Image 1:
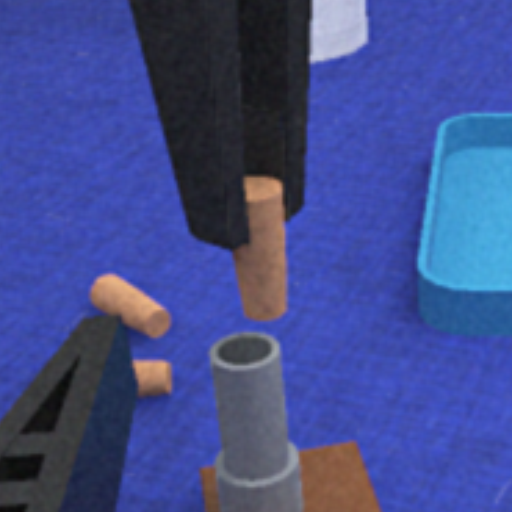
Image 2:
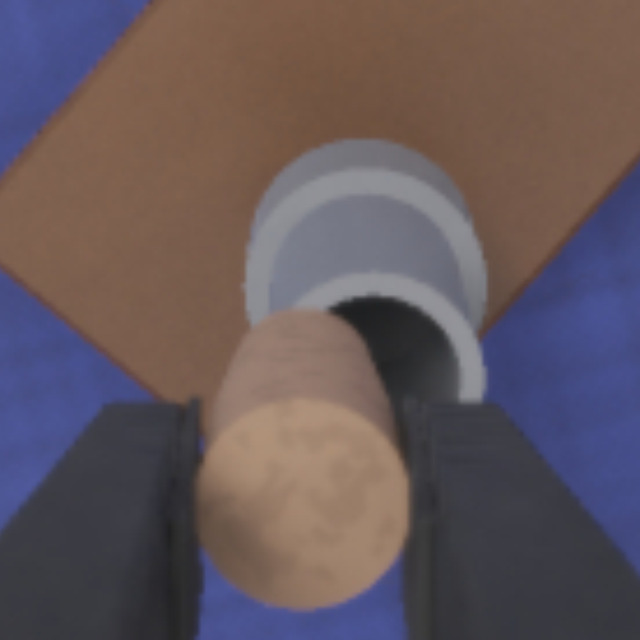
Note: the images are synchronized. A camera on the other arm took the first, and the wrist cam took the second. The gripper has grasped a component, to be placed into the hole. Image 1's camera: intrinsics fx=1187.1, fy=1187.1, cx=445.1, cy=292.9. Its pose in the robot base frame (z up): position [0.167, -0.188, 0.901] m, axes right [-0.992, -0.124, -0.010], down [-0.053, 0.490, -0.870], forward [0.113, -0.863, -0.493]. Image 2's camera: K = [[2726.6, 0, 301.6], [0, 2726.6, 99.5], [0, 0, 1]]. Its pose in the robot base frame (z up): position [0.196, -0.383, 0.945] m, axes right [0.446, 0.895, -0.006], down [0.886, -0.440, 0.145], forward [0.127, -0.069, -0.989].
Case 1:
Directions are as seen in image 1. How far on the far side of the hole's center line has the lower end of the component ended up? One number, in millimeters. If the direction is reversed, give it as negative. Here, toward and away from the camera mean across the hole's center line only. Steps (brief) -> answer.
Image 1: leading end at (264, 310), hole at (244, 350)
Image 2: leading end at (302, 375), hole at (373, 381)
Let g be the gap along the axis, d the offset away from image 1's camera, and s the offset to the right in image 1
s ≈ 5.2 mm
In image 1 it looks 8.1 mm out along the axis: 0.85 g + 0.53 d - 0.01 s = 8.1
In image 2 it looks -4.6 mm across the axis (right is positive): -0.77 d - 0.64 s = -4.6
Solving: g = 8.6 mm, d = 1.7 mm
Answer: 1.7
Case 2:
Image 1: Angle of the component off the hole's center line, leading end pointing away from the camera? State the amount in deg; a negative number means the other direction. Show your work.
Leading end at (264, 310)
20 mm back along its center line: (256, 227)
If it were straight, that would be at (256, 227)
The difference has a component of 0.2 px toward the camera
At about 2.11 px/mm, that's 0.2 / 2.11 = 0.1 mm
Its back end leans asin(0.1 / 20) = 0° that way
Answer: 0
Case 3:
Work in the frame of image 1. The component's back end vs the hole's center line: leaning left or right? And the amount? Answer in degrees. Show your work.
Leading end at (264, 310)
20 mm back along its center line: (256, 227)
If it were straight, that would be at (256, 227)
The difference has a component of 0.4 px left
At about 4.87 px/mm, that's 0.4 / 4.87 = 0.1 mm
Its back end leans asin(0.1 / 20) = 0° that way
Answer: 0°
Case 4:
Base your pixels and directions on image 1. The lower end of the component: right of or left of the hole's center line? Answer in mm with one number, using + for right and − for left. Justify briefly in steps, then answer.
Leading end at (264, 310), hole at (244, 350)
Gap along the axis ≈ 8.5 mm
Pushed straight in, it lands at (268, 343)
Its miss has a component of 24.0 px right
Scale that way ≈ 4.63 px/mm
Offset = 24.0 / 4.63 = 5.2 mm
Answer: 5.2
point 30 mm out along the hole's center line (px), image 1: (231, 226)
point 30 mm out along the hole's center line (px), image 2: (383, 510)
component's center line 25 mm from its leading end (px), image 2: (302, 485)
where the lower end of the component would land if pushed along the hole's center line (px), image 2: (302, 345)
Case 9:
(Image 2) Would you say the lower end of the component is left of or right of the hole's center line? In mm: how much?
left, 4.8 mm
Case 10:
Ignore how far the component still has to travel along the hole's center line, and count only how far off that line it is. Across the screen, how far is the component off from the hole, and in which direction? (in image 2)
4.8 mm to the left
